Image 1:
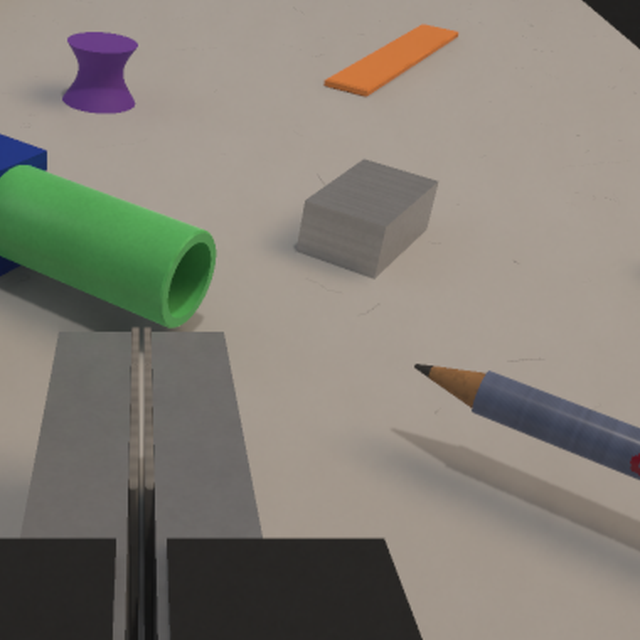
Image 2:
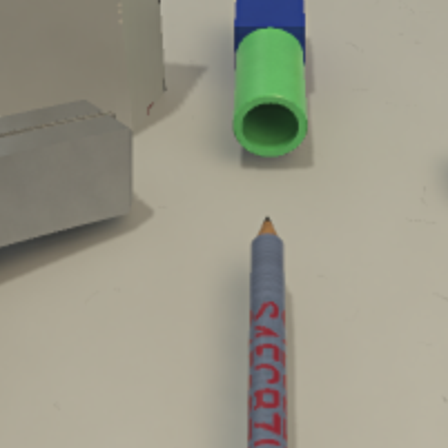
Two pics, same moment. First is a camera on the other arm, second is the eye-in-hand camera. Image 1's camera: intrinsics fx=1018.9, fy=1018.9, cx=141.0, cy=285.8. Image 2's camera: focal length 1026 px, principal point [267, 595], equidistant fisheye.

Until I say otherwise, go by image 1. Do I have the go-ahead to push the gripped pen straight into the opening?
Yes. It's lined up and straight, so push it straight in.
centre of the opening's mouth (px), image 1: [189, 280]
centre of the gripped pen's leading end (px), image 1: [415, 365]
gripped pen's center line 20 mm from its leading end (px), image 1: [540, 415]
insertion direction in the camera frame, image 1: [-0.82, -0.34, 0.46]
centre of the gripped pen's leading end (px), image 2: [267, 217]
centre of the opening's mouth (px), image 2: [270, 126]
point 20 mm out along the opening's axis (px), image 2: [270, 167]
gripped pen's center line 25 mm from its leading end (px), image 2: [267, 288]
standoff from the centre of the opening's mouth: 42.9 mm
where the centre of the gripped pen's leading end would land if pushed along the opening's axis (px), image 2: [267, 122]
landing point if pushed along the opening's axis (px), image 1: [188, 276]
